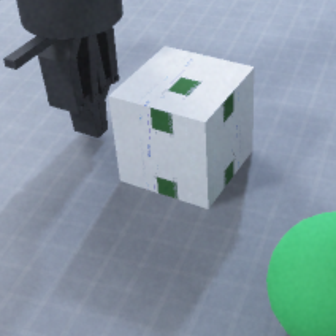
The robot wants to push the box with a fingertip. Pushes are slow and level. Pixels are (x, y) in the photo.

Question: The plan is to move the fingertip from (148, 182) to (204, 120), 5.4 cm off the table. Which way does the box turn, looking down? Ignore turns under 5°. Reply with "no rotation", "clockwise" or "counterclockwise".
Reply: counterclockwise
